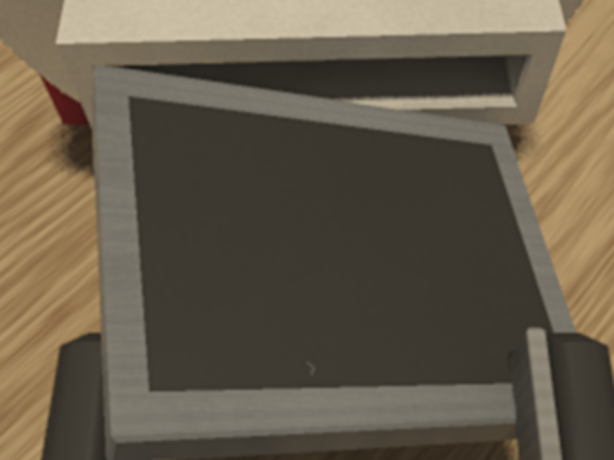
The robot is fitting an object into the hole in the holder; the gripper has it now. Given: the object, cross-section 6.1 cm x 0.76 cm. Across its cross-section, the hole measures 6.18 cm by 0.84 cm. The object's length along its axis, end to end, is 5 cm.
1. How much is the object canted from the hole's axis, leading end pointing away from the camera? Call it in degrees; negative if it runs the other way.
-2.3
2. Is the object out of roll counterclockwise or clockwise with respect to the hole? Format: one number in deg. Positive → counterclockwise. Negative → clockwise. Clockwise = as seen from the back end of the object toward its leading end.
-19.9
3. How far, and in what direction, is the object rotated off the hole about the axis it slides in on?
19.9 degrees clockwise
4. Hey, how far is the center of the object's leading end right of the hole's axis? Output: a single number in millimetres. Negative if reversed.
0
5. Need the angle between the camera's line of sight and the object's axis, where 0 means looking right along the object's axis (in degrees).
46.9°
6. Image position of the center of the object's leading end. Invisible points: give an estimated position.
(314, 115)
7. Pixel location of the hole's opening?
(314, 86)
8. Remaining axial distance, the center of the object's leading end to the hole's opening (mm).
6 mm
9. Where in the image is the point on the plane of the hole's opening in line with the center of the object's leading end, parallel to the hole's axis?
(313, 86)
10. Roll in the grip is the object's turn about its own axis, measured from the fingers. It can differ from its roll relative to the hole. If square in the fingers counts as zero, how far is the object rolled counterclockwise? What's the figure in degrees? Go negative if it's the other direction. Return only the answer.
-20.0
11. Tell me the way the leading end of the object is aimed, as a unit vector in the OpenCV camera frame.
[-0.17, -0.91, 0.39]
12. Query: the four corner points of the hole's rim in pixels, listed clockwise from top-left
(97, 68), (527, 57), (514, 103), (114, 114)
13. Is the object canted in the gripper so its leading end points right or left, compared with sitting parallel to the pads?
left
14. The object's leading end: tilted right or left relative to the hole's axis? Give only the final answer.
left
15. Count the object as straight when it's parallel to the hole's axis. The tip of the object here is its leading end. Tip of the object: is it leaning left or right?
Left.
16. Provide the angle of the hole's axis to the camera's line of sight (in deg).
42.0°
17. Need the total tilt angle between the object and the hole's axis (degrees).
8.0°
